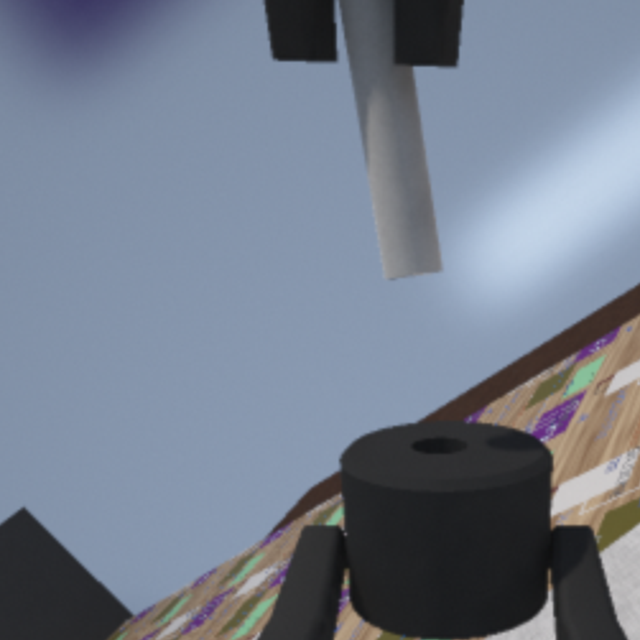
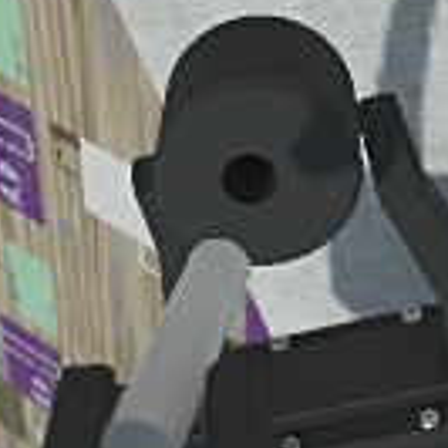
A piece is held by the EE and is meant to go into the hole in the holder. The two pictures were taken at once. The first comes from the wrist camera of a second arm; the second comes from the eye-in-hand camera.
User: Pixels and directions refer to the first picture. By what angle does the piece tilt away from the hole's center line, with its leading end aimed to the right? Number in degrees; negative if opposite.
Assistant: 8

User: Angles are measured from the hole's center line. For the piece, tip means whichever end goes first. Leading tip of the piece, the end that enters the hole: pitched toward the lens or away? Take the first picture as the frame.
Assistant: Toward the lens

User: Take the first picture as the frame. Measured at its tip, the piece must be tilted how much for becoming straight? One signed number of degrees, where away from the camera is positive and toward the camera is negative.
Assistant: +8°

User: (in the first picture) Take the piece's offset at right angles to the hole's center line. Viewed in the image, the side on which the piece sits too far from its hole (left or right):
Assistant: Left

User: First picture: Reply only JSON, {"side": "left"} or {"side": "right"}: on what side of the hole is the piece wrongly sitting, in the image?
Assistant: {"side": "left"}

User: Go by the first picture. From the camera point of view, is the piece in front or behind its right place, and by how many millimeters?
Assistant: Behind, 1.8 mm

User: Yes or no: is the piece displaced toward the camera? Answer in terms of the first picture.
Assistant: No

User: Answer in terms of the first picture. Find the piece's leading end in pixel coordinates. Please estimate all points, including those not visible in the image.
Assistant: x=414, y=275

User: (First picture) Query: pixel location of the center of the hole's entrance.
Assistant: x=439, y=445

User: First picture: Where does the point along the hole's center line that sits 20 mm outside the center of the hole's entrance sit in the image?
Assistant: x=437, y=325

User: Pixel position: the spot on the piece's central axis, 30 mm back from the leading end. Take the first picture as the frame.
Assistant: x=381, y=64

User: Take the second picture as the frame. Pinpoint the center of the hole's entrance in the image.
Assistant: x=249, y=179

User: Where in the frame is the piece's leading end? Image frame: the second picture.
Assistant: x=220, y=266

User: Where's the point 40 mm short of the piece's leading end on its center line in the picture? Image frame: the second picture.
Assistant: x=153, y=418

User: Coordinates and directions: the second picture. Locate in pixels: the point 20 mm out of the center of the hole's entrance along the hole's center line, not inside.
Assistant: x=246, y=242

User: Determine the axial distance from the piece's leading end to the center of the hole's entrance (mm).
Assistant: 27.5 mm

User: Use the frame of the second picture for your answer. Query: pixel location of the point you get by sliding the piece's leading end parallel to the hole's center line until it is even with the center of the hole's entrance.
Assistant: x=226, y=177

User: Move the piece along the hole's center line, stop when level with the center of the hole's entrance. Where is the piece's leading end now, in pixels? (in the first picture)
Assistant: x=419, y=443

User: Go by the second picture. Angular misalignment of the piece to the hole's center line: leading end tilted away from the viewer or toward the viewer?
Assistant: away

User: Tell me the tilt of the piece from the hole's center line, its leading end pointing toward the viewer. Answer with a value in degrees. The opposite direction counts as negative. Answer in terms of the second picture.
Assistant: -4
